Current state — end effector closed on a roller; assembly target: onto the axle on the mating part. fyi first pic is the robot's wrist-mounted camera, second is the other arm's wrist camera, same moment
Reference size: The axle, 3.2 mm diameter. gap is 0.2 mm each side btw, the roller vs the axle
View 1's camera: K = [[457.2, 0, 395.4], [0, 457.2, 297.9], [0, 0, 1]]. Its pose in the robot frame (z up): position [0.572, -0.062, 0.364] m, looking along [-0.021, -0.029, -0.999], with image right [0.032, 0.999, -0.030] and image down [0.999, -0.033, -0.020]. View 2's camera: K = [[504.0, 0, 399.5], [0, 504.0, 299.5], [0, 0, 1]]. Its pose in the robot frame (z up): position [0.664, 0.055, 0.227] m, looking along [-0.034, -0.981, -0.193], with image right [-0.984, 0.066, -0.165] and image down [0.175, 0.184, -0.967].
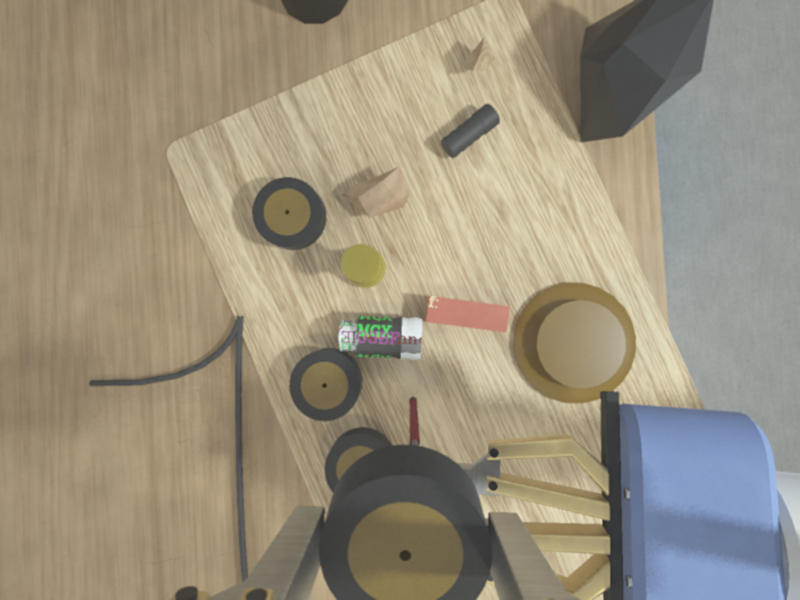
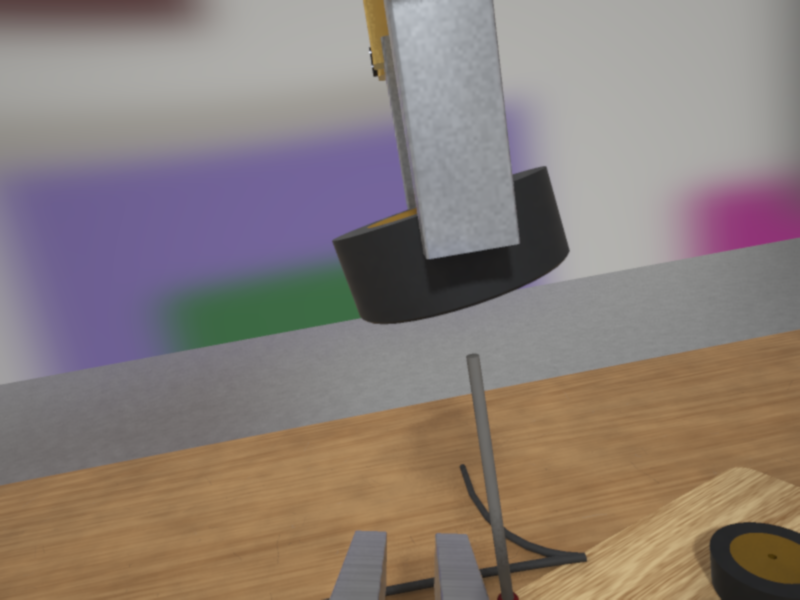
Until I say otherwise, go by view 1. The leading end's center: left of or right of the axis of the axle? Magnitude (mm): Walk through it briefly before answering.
Leading end at (405, 514), axle at (416, 495)
Gap along the axis ≈ 17.7 mm
Pushed straight on, it lands at (405, 493)
Its miss has a component of 10.9 px left
Scale that way ≈ 2.6 px/mm
Offset = 10.9 / 2.6 = 4.2 mm
Final answer: 4.2 mm left
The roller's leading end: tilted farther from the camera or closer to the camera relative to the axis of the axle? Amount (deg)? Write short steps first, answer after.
Leading end at (405, 514)
20 mm back along its center line: (405, 555)
If it were straight, that would be at (404, 544)
The difference has a component of 11.2 px farther from the camera
At about 3.34 px/mm, that's 11.2 / 3.34 = 3.4 mm
Its back end leans asin(3.4 / 20) = 10° that way, so its leading end points closer to the camera
Final answer: 10 deg closer
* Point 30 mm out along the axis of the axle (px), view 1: (418, 533)
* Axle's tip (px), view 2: (472, 355)
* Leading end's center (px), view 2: (461, 282)
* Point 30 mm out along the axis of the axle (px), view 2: (454, 233)
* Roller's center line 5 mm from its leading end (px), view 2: (455, 263)
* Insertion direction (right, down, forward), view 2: [0.17, 0.97, 0.19]
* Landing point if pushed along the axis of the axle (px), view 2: (471, 350)
